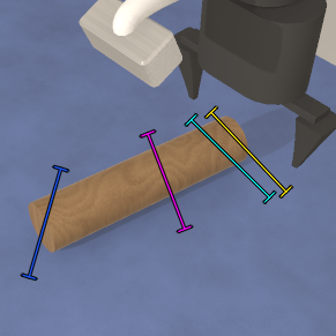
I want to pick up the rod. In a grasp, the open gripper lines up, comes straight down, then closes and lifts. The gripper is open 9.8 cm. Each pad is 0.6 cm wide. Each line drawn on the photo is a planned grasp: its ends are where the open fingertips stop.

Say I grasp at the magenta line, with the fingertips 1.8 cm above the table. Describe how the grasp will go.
It's held firmly, and lifts cleanly.
